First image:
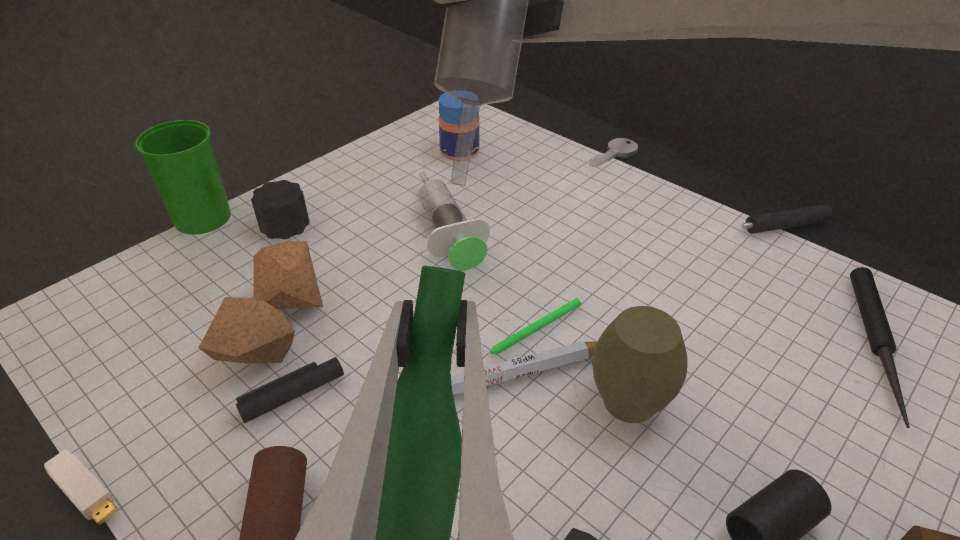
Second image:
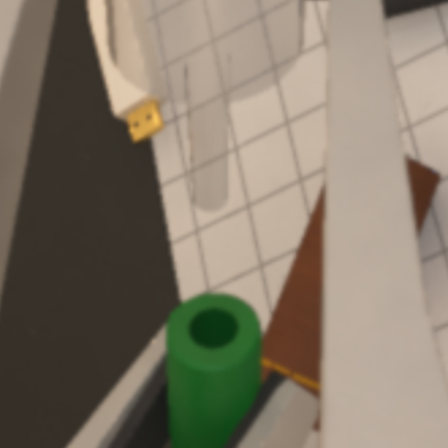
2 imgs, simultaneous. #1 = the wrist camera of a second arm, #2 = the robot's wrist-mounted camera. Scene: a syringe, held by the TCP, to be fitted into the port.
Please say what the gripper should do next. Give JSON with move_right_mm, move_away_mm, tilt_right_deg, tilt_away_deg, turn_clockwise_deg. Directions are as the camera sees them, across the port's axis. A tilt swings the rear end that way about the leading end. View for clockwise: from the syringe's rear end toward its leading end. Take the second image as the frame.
{"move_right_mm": 0.0, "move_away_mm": 0.0, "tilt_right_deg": 0, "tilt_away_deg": 0, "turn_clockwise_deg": 0}
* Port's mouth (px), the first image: (444, 268)
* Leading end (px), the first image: (457, 184)
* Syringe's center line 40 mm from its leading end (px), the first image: (485, 19)
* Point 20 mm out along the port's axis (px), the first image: (457, 187)
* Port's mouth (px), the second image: (213, 328)
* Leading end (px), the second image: (210, 198)
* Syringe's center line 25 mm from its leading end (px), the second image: (205, 18)
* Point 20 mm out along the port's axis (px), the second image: (210, 203)
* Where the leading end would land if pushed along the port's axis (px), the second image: (213, 328)
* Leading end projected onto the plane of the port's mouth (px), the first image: (444, 268)
